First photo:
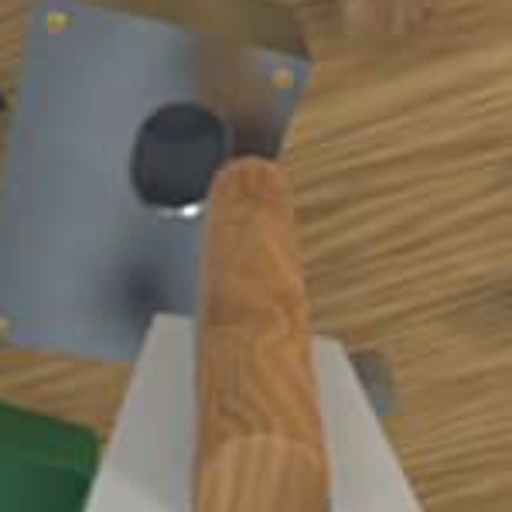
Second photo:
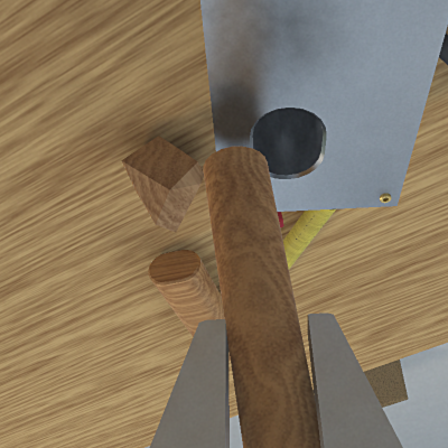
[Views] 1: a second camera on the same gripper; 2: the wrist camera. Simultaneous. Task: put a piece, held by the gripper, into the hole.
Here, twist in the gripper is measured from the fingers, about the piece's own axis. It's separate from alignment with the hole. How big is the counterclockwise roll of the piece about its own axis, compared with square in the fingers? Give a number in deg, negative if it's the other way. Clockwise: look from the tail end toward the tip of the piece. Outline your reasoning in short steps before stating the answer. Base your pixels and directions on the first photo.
Across its tip, its midline runs from (211, 201) to (282, 212)
Square in the fingers, that would run from (212, 198) to (281, 215)
So it's rolled about 4° counterclockwise
=> 4
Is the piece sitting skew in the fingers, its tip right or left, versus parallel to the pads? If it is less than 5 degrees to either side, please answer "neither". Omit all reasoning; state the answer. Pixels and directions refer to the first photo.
Right
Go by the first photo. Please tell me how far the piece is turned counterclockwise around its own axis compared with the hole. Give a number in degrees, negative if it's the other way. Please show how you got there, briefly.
Across its tip, its midline runs from (211, 201) to (282, 212)
Matched to the hole, that would run from (212, 197) to (281, 215)
So it's rolled about 6° counterclockwise
=> 6
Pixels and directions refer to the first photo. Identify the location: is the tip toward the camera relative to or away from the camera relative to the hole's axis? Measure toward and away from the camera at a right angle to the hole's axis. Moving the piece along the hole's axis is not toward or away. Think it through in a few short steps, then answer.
The first photo: tip at (247, 206), hole at (179, 160)
The second photo: tip at (236, 172), hole at (288, 145)
Let g be the gap along the axis, d the offset away from the first photo's camera, and s the offset to the right in the first photo
s ≈ 15.1 mm
In the first photo it looks 10.3 mm out along the axis: 0.47 g + 0.88 d - 0.07 s = 10.3
In the second photo it looks 5.9 mm out along the axis: 0.71 g - 0.69 d + 0.13 s = 5.9
Solving: g = 11.9 mm, d = 6.5 mm
=> Away
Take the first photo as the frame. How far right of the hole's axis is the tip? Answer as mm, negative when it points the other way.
15.1
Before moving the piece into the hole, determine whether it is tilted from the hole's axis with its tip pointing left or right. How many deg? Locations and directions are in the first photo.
3 degrees right
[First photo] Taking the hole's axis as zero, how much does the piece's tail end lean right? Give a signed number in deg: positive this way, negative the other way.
-3
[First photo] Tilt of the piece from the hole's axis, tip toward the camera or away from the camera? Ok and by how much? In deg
5 degrees away
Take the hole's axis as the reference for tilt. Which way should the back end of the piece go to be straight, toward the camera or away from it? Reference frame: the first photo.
Away from the camera, by 5°.
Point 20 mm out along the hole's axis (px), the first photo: (178, 204)
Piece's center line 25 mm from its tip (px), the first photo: (248, 261)
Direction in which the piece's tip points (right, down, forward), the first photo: [-0.14, -0.54, 0.83]
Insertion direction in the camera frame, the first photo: [-0.18, -0.61, 0.77]
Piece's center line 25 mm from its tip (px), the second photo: (249, 244)
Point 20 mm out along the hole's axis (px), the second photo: (295, 195)
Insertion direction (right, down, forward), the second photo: [-0.16, -0.86, 0.49]
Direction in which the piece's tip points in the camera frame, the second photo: [-0.22, -0.89, 0.41]
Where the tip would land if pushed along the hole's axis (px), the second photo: (234, 143)
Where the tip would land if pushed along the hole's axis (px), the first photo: (244, 181)
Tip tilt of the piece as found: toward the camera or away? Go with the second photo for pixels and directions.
As found, the tip is tilted 5° toward the camera.
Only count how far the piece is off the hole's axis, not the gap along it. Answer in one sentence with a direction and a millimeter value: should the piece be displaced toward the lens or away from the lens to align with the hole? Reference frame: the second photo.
It should be displaced 2.6 mm away from the lens.
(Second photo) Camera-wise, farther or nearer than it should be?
Nearer
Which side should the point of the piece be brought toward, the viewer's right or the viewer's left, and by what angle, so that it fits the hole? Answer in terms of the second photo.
The viewer's right, 4°
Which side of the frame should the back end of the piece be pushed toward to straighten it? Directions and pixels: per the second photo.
Left
